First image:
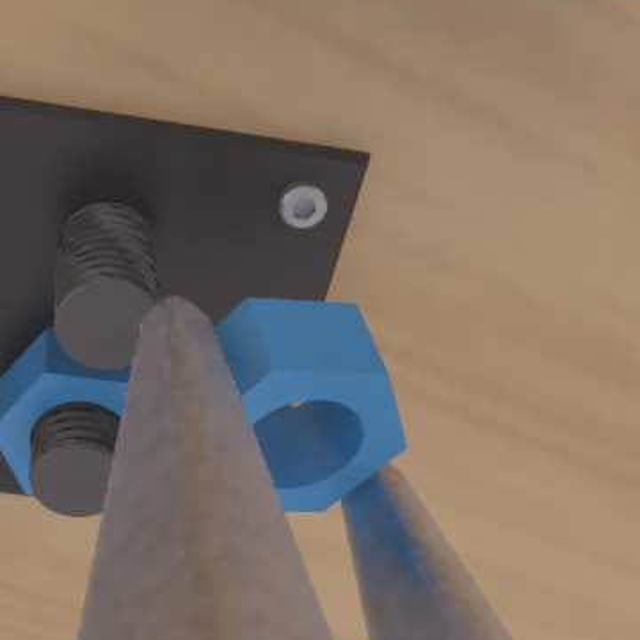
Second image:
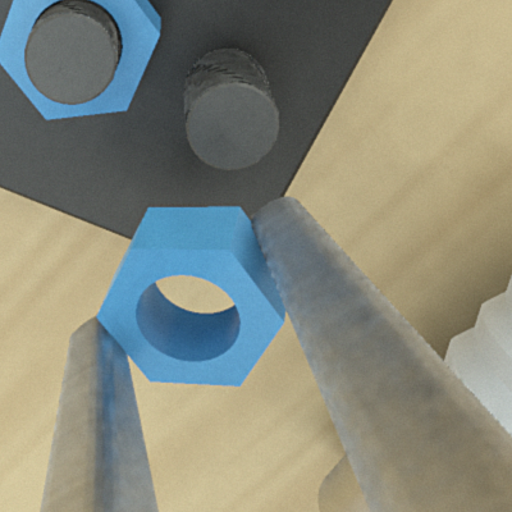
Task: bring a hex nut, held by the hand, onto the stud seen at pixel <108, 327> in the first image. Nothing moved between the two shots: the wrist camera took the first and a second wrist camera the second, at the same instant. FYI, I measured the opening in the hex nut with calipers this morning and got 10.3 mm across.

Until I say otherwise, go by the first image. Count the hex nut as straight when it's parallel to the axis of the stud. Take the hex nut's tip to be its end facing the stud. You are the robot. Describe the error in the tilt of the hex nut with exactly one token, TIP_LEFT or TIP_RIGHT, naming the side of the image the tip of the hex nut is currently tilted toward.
TIP_LEFT

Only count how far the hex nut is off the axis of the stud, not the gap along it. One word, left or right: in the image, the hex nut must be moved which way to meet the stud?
left

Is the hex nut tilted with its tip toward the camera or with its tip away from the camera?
It's tilted 10° with its tip toward the camera.

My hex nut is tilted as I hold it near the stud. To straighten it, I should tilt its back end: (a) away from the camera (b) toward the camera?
b
